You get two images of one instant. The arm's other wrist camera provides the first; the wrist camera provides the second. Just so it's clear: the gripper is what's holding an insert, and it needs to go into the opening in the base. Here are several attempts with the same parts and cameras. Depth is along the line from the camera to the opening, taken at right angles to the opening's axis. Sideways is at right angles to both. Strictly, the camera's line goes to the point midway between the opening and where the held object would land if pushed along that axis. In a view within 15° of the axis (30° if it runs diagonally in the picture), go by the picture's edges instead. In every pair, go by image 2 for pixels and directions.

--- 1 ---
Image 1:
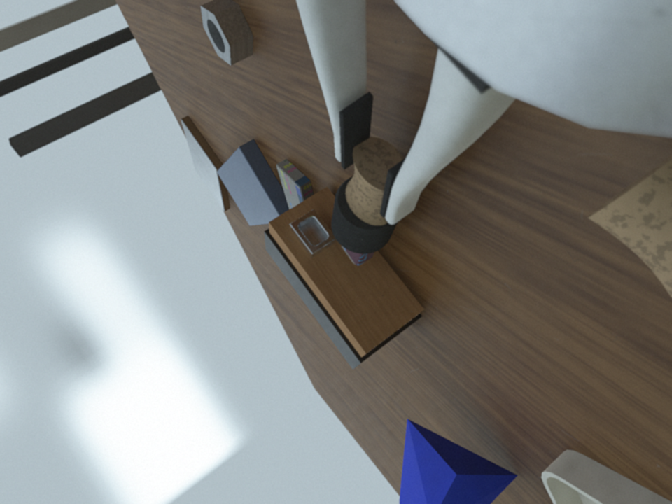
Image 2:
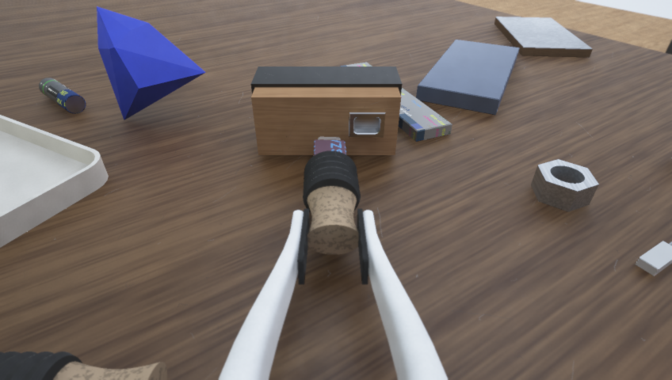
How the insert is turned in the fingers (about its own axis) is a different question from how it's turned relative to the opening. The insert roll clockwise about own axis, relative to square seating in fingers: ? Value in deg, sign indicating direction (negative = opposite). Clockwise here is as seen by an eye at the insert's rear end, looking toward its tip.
3

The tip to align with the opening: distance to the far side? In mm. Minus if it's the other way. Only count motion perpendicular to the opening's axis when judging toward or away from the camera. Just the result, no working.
-8.0

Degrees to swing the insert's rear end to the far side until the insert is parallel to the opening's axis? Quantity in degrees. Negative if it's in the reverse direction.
1
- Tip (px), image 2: [329, 142]

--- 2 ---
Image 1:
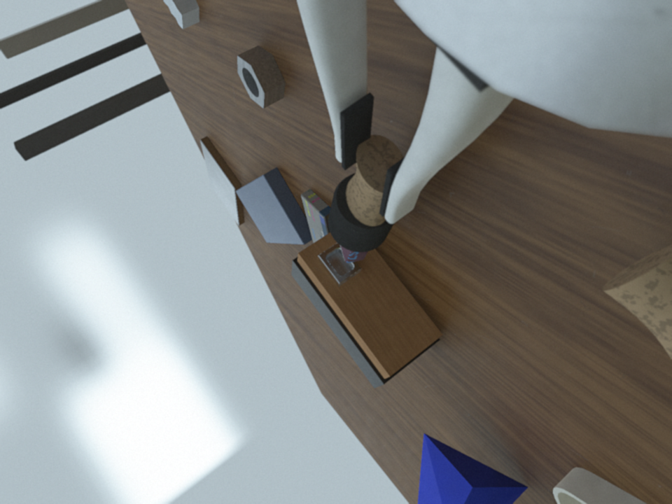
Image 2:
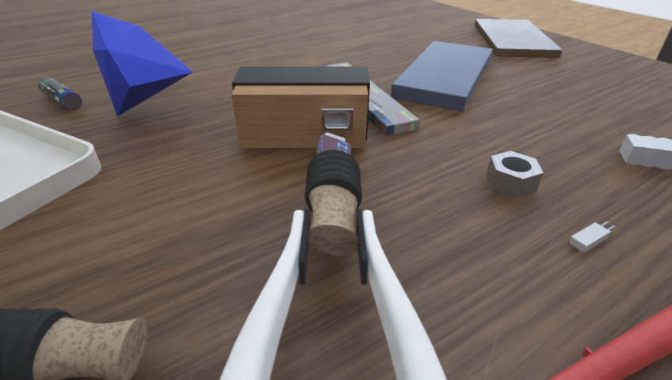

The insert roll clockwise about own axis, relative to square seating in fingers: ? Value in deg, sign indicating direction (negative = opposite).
21

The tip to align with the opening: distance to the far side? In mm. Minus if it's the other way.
-0.4

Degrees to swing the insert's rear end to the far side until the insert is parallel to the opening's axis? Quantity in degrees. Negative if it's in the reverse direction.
0
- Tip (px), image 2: [333, 140]

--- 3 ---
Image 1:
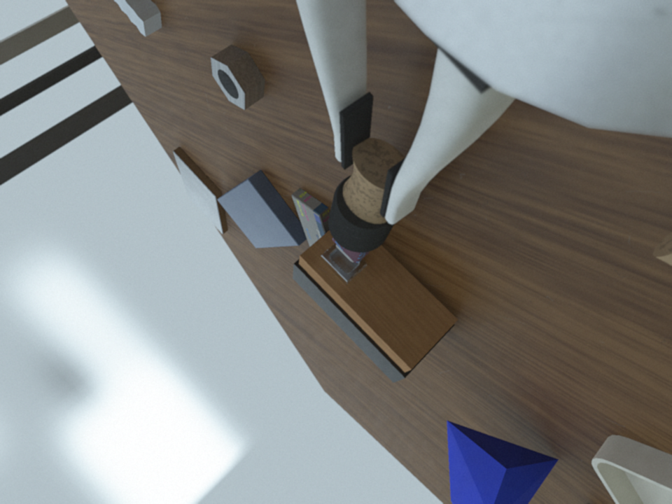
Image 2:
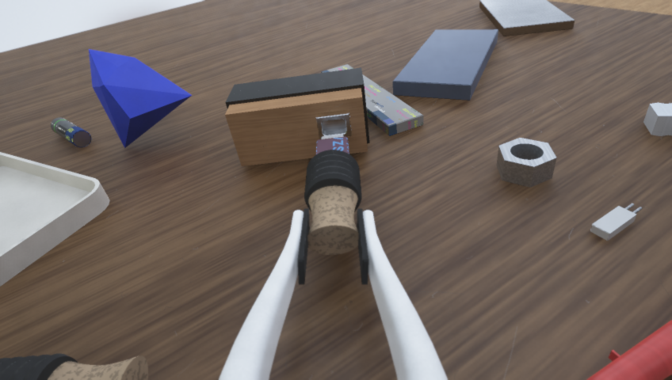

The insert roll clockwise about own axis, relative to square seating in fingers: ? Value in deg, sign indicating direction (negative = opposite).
-8

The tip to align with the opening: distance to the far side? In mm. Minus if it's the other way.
-0.2

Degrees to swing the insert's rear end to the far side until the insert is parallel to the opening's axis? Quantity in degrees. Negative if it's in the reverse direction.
0
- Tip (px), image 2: [333, 140]

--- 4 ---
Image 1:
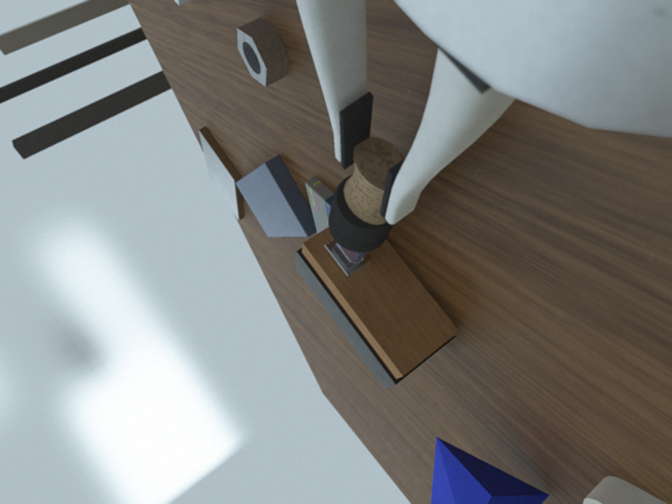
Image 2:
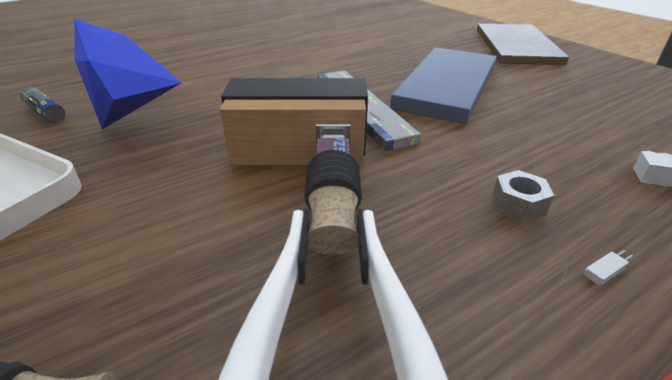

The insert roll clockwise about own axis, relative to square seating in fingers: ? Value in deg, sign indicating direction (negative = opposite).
0

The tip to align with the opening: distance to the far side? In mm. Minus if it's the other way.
0.0

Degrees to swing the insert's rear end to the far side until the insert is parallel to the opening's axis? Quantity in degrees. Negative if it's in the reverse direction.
0
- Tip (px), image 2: [333, 140]

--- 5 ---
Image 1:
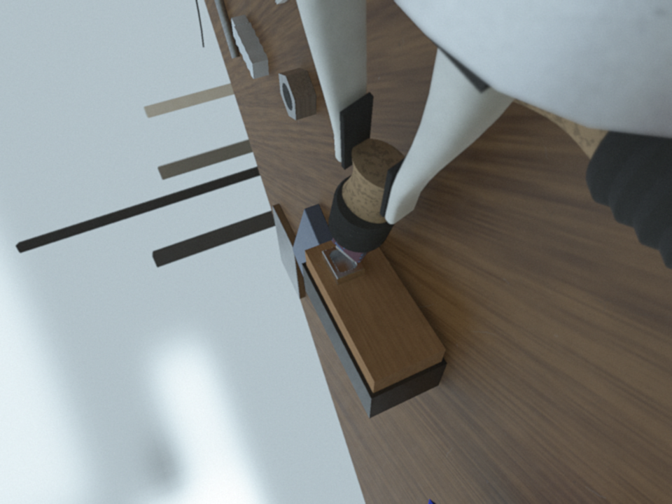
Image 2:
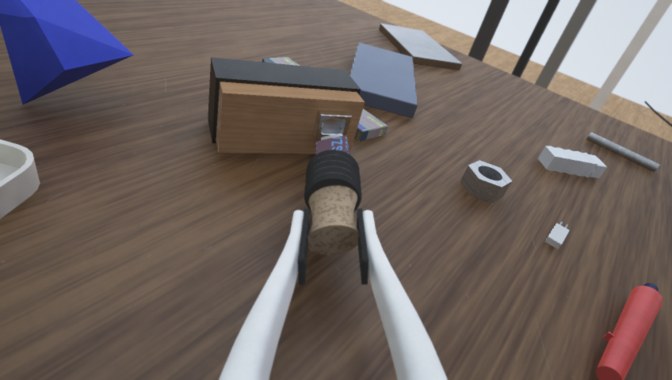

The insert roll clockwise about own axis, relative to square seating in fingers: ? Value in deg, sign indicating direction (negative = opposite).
-13

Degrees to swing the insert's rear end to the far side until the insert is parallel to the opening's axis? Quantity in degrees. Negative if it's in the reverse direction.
12
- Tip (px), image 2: [332, 140]
